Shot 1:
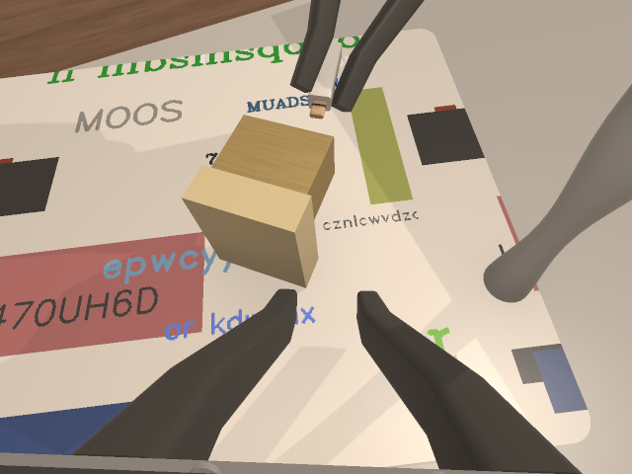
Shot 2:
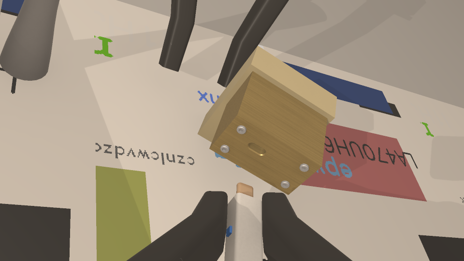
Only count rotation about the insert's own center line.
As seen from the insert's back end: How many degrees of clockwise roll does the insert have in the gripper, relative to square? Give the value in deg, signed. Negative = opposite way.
28
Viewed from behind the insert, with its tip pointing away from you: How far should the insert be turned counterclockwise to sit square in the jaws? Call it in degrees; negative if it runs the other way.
28
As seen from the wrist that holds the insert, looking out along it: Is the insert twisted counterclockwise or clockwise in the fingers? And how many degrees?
clockwise, 28°
